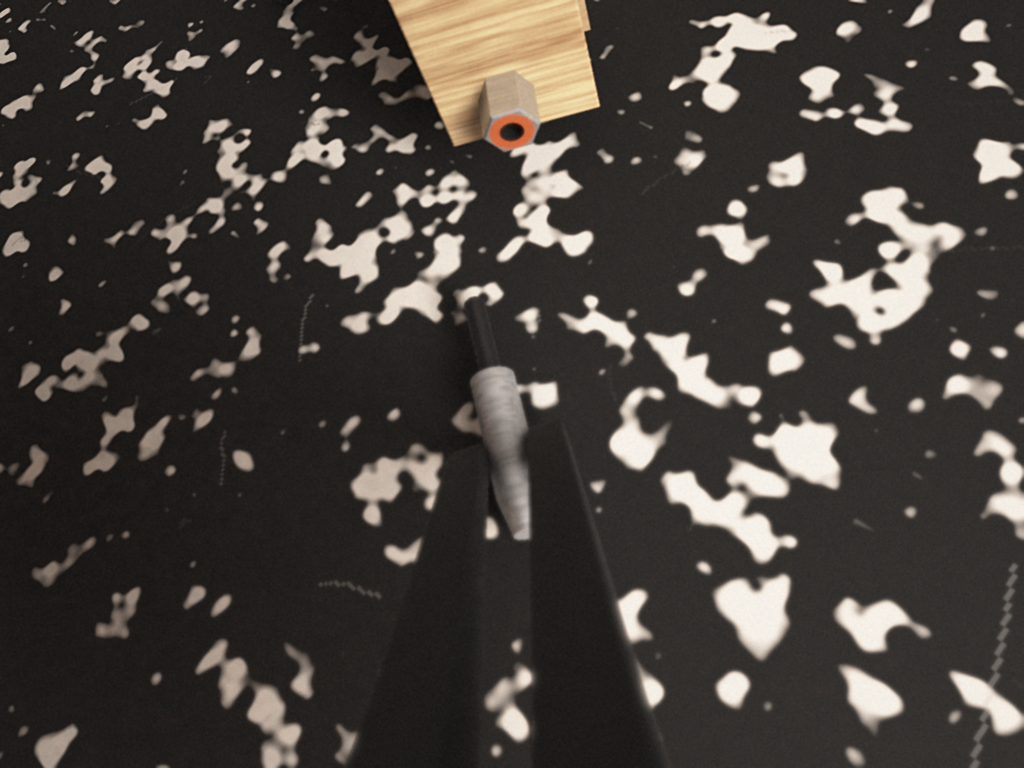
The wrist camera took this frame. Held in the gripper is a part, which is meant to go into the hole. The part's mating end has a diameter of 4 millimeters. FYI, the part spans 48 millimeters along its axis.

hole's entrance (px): (511, 132)
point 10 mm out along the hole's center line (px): (518, 172)
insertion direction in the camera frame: [-0.11, -0.87, 0.47]

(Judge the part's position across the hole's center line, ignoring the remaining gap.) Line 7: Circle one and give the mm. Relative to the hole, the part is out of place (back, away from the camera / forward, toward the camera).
Back, away from the camera, 20.2 mm

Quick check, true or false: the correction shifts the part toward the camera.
True
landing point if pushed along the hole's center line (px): (463, 211)
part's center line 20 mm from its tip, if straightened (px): (483, 391)
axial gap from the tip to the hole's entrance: 22.4 mm
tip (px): (473, 300)

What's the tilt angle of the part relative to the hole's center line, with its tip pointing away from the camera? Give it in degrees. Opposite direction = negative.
1
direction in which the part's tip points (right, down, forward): [-0.21, -0.85, 0.49]

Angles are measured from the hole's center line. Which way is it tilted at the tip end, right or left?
left

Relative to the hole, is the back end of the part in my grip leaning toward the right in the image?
Yes

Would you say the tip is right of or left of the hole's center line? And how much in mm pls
11.3 mm left

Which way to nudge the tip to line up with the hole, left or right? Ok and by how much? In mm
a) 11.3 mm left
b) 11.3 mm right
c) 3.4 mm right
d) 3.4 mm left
b
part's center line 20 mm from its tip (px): (494, 388)
